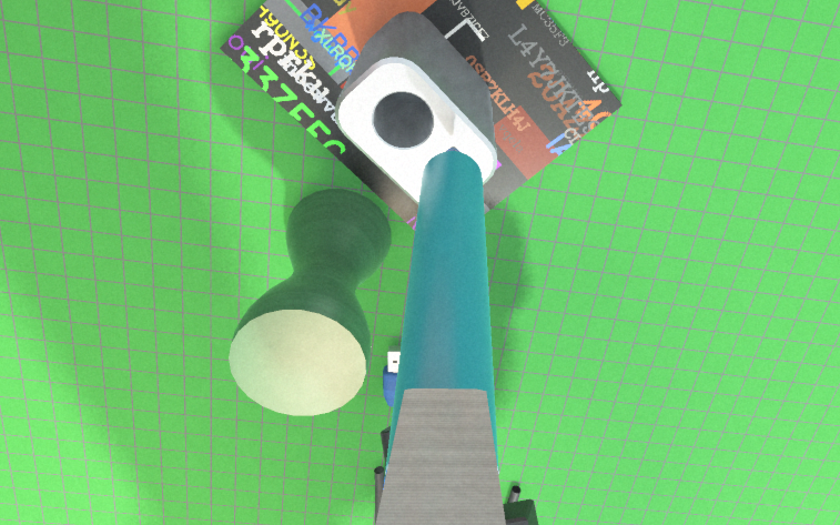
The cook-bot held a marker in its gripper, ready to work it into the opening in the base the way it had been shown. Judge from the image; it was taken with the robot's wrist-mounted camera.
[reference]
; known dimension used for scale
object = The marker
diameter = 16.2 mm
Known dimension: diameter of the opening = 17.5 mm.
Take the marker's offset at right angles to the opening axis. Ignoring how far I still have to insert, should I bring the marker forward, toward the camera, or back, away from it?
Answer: I should bring it forward.

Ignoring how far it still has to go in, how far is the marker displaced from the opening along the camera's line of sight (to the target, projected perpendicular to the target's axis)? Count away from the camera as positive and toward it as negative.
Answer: +5 mm

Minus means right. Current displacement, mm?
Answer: -16 mm

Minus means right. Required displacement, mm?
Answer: 16 mm
